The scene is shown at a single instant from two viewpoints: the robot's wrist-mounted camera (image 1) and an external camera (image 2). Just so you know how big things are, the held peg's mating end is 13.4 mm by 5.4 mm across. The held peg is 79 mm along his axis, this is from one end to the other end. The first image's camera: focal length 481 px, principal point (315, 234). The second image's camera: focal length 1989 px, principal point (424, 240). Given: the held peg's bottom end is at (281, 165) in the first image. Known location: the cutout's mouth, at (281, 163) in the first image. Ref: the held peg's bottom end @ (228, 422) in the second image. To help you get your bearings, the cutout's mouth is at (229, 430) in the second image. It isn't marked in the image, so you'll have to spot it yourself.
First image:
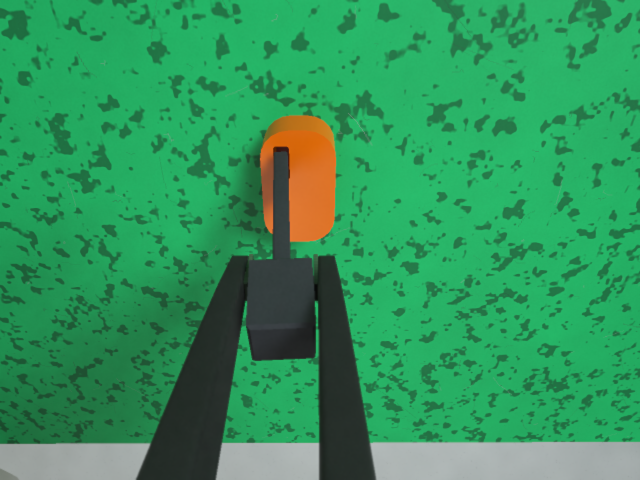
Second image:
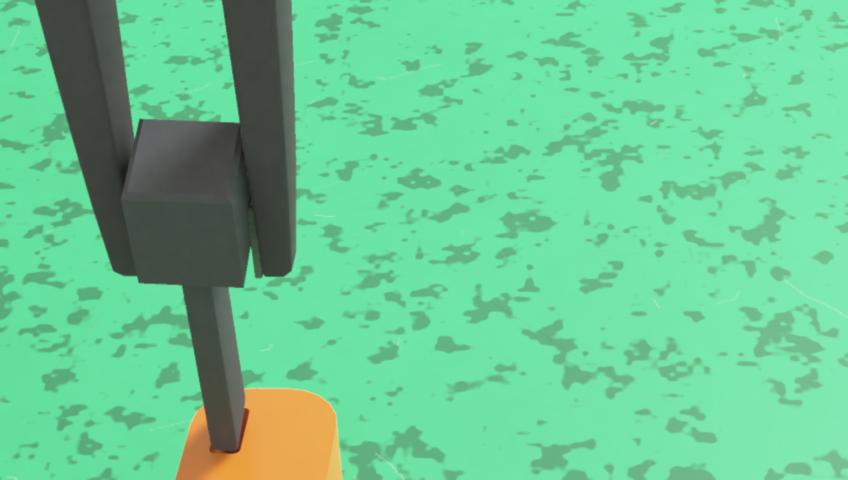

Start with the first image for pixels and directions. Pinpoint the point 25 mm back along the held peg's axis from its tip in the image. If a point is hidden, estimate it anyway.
(281, 210)
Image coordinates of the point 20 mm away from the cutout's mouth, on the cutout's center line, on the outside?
(278, 185)
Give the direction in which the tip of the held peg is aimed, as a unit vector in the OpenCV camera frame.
[-0.05, -0.73, 0.68]
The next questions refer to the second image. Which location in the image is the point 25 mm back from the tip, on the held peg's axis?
(216, 347)
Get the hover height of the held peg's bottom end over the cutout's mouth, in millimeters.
2.0
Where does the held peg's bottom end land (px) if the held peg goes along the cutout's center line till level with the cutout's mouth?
(229, 430)
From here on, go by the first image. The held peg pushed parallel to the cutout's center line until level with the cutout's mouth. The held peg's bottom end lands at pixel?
(281, 163)
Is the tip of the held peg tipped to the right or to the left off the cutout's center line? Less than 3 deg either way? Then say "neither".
Left
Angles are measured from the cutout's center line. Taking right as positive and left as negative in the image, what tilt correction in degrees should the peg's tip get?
5.6°
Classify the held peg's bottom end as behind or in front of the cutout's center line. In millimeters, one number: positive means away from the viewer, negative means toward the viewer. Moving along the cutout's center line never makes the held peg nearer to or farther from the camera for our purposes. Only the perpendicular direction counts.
0.0
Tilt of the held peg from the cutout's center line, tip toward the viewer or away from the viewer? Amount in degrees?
14.5 deg toward
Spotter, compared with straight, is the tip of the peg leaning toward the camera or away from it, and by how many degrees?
Toward the camera, 14.5°
